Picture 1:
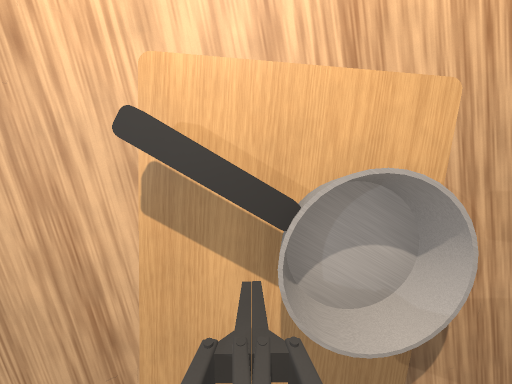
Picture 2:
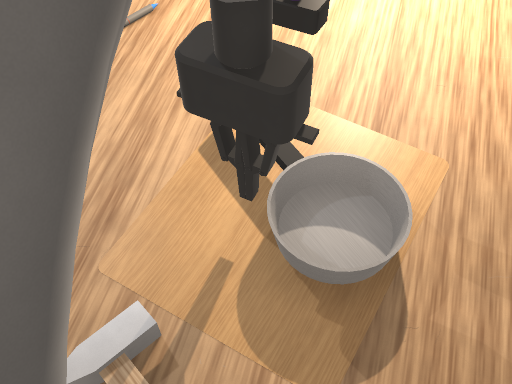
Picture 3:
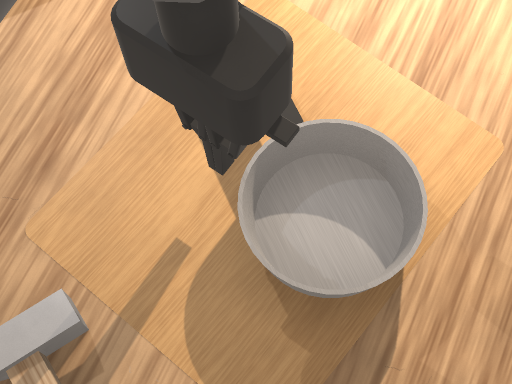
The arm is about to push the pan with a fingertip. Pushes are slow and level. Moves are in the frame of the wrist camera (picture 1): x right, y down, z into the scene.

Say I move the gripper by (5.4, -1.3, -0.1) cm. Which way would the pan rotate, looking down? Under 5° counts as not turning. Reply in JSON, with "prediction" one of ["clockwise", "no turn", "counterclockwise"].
{"prediction": "no turn"}

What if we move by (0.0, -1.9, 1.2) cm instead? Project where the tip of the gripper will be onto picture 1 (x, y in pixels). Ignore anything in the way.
(251, 260)

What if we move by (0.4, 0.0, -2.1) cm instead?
(257, 306)

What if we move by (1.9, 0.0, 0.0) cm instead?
(277, 291)

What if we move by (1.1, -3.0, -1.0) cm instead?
(266, 255)
